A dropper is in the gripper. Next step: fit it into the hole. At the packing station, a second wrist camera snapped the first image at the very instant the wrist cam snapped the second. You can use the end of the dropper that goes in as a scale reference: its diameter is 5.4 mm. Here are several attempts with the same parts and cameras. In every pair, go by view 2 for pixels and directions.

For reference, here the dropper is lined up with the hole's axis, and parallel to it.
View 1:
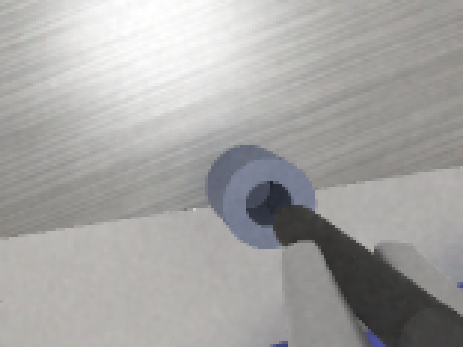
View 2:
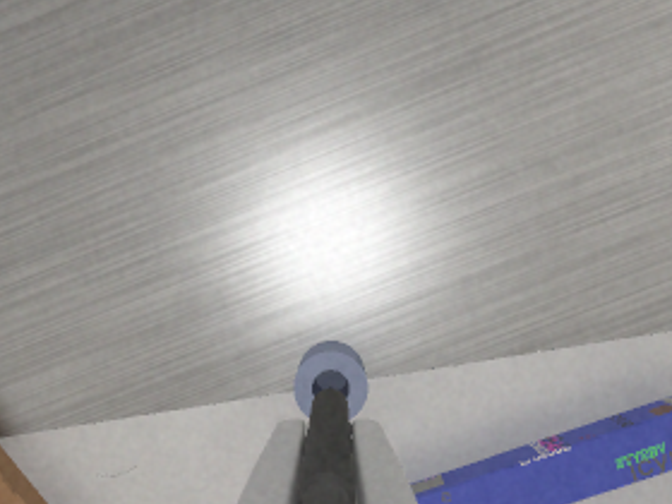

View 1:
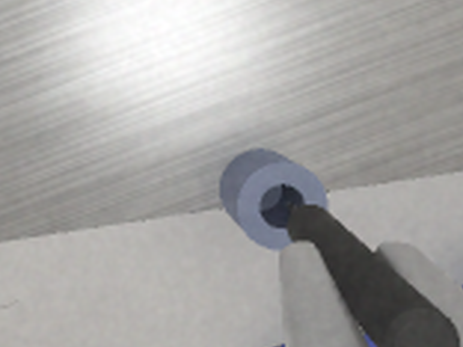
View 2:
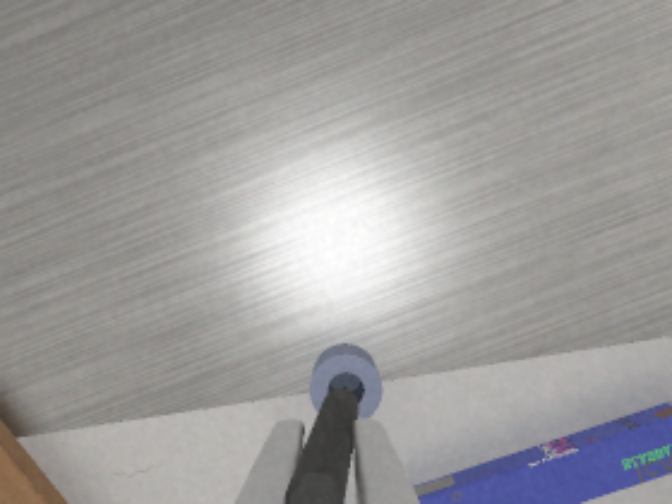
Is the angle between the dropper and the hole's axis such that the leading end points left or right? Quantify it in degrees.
Right, 4 degrees
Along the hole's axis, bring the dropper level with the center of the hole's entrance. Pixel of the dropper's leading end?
(345, 384)

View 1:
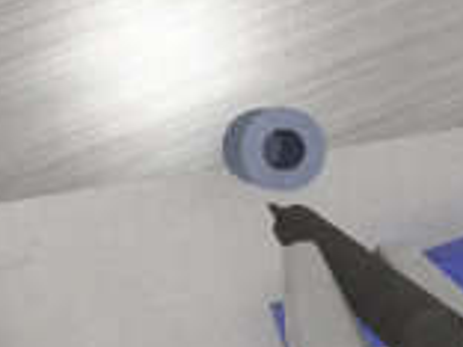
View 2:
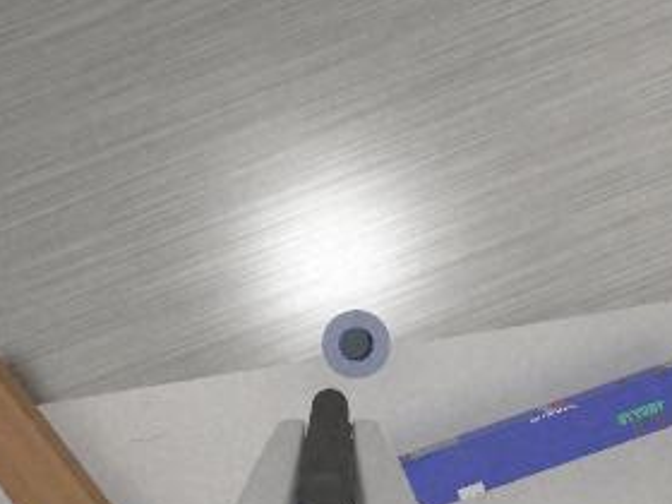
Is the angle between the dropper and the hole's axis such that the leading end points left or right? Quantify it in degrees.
Right, 1 degree
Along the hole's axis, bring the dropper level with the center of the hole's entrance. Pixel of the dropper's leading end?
(330, 383)

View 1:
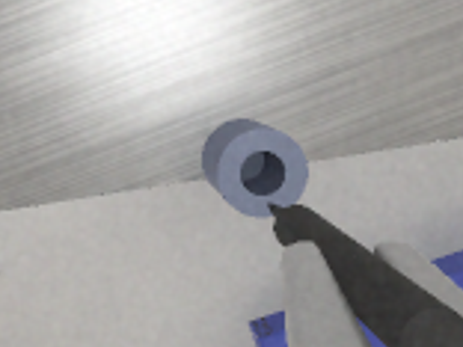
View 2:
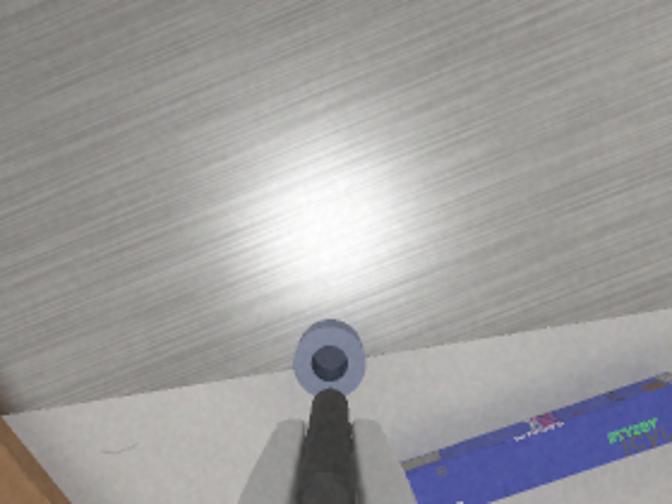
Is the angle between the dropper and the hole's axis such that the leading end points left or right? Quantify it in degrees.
0 degrees
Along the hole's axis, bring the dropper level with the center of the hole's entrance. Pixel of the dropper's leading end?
(330, 384)
